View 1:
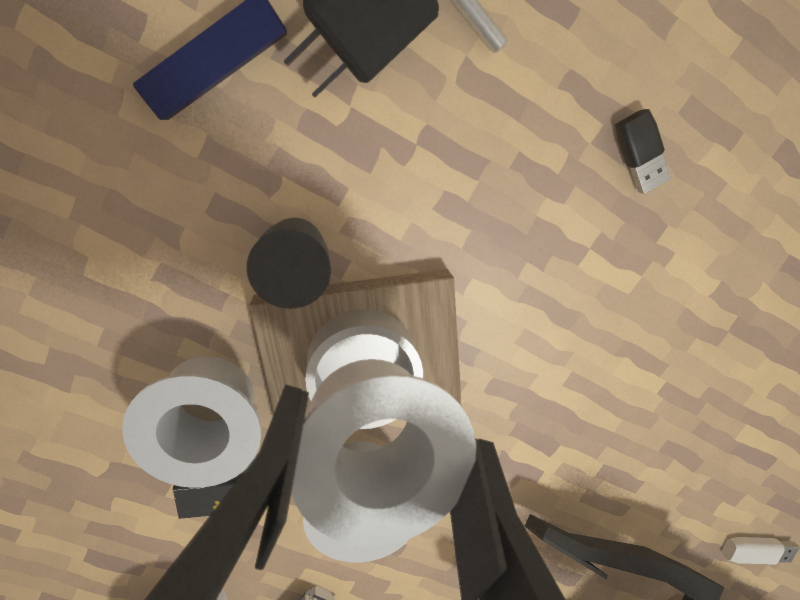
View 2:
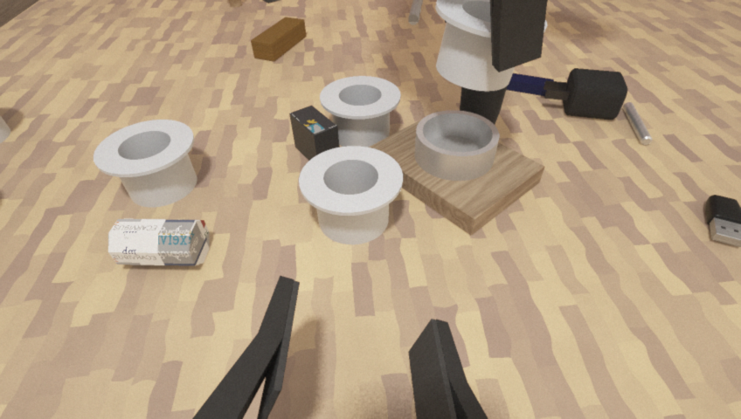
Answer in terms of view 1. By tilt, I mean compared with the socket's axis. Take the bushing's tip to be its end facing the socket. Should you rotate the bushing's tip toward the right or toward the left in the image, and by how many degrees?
Toward the right, 6.0°
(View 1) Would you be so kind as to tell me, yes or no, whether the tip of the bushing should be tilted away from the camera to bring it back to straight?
No
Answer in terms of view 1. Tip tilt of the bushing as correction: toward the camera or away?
As correction, the tip should be tilted 5.1° toward the camera.
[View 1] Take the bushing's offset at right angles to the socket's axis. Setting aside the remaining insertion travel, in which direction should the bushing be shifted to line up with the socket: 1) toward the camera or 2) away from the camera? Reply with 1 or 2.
2
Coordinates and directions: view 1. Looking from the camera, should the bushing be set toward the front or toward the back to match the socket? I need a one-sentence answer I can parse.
It should be set toward the back.
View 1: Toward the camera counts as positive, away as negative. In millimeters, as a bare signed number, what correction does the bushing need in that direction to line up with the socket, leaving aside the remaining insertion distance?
-5.9
